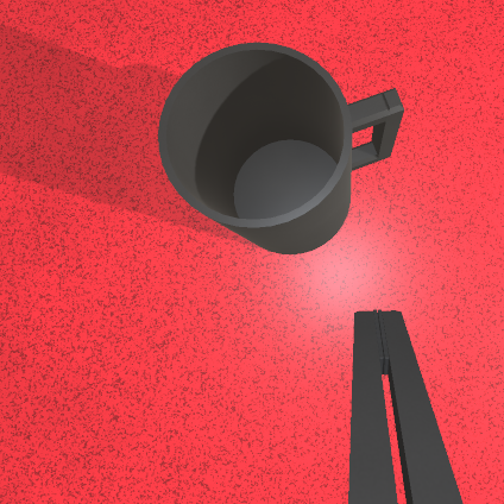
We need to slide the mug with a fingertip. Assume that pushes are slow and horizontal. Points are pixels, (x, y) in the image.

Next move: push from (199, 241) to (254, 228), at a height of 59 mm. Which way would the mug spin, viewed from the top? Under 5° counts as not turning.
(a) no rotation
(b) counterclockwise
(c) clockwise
b
